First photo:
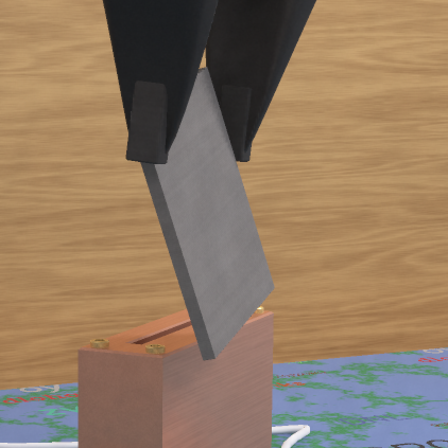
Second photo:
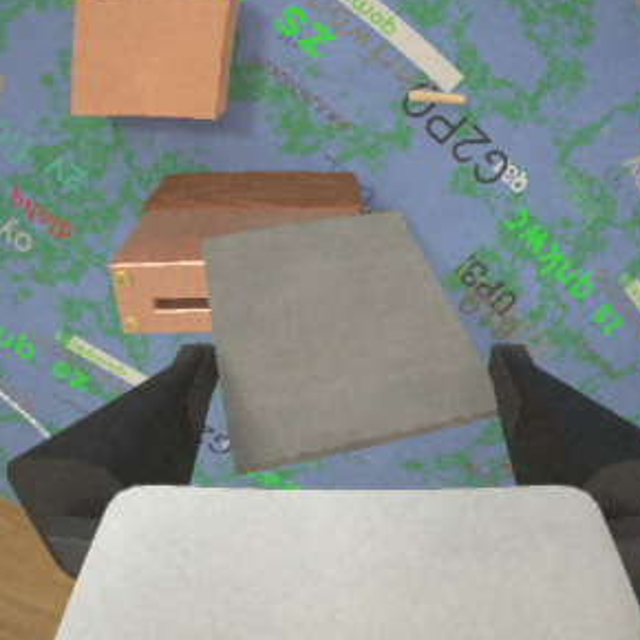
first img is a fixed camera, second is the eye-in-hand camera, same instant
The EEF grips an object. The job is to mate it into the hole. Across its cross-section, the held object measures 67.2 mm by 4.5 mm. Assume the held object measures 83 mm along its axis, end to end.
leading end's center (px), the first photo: [240, 323]
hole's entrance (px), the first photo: [175, 327]
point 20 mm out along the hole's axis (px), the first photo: [175, 273]
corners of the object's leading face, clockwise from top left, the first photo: [263, 290], [274, 288], [215, 358], [203, 360]
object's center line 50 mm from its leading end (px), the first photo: [198, 186]
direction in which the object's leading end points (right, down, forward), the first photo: [0.30, 0.93, 0.21]
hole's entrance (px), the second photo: [239, 304]
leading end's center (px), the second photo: [302, 227]
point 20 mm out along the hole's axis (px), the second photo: [234, 333]
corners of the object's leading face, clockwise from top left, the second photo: [201, 239], [397, 210], [396, 220], [203, 249]
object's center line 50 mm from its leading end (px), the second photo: [340, 336]
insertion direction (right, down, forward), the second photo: [-0.08, -0.63, 0.78]
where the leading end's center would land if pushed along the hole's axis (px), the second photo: [302, 218]
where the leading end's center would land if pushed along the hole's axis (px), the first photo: [240, 347]

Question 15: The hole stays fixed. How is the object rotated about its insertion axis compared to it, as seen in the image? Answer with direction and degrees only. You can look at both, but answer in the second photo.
counterclockwise 3.4 degrees

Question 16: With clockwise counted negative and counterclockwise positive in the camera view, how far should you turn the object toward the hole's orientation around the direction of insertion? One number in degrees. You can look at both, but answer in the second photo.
-3.4°

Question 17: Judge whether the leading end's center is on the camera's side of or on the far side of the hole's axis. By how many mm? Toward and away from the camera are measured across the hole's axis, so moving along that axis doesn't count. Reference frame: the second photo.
camera's side, 38.2 mm

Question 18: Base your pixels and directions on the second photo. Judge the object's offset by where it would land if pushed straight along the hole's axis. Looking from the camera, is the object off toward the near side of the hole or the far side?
Near side

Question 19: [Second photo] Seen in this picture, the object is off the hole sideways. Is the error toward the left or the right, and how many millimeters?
Toward the right, 18.4 mm

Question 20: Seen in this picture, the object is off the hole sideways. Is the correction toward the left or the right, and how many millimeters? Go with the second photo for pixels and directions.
Toward the left, 18.4 mm

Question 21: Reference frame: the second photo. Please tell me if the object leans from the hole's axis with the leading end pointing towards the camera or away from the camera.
towards

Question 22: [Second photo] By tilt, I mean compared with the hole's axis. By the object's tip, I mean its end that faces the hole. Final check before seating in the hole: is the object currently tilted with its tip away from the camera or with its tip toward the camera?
It is tilted with its tip 11.9° toward the camera.

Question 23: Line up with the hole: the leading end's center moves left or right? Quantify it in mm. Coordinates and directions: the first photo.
left, 22.9 mm

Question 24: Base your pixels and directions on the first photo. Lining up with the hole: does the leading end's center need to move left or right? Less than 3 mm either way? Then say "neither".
left

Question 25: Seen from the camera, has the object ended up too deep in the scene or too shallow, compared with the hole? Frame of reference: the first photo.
Too shallow

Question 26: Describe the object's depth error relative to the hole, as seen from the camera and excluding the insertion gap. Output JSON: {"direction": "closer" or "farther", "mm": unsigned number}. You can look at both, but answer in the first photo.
{"direction": "closer", "mm": 35.7}
